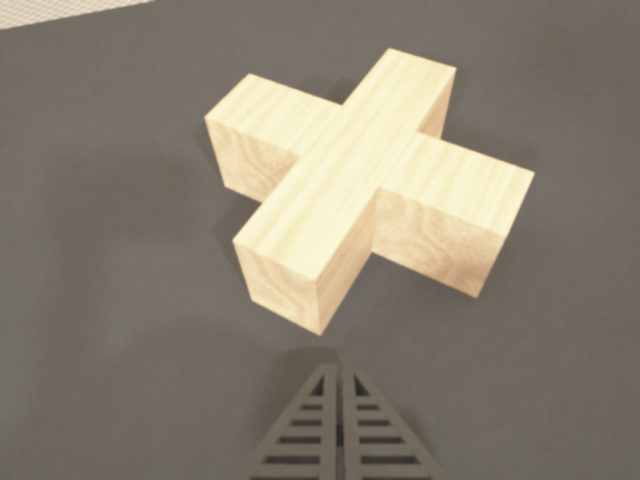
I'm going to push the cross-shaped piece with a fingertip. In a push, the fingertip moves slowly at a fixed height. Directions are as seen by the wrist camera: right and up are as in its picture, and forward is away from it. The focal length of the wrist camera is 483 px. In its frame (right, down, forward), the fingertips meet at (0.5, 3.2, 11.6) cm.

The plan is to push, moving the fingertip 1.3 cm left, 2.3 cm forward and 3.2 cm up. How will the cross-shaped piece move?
It slides, and turns clockwise by about 20° (seen from above).

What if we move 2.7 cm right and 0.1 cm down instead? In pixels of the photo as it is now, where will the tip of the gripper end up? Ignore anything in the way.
(452, 377)
